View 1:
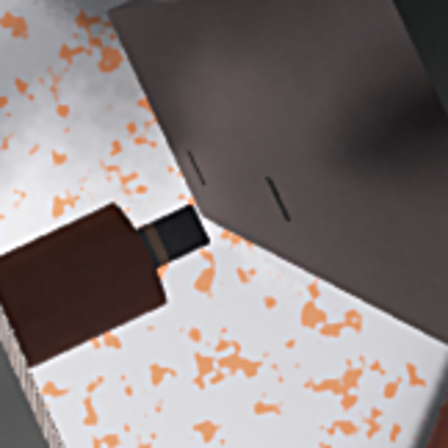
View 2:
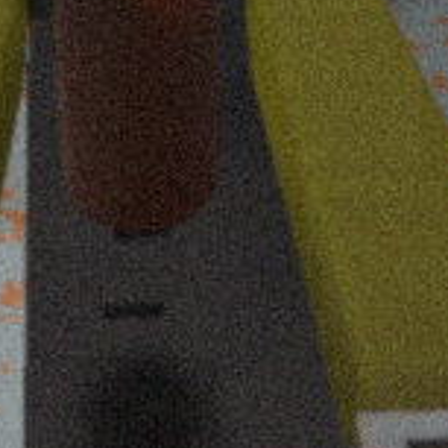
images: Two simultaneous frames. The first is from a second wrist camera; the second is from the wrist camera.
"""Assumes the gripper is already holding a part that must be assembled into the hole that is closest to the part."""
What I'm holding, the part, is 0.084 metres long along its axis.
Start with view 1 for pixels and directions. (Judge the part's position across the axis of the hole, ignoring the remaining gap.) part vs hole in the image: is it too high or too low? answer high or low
high
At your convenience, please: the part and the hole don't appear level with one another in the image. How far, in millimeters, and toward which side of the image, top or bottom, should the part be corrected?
Toward the bottom, 1.4 mm
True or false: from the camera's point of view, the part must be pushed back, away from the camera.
False
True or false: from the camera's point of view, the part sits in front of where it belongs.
False
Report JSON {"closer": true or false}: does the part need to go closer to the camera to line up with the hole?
{"closer": true}
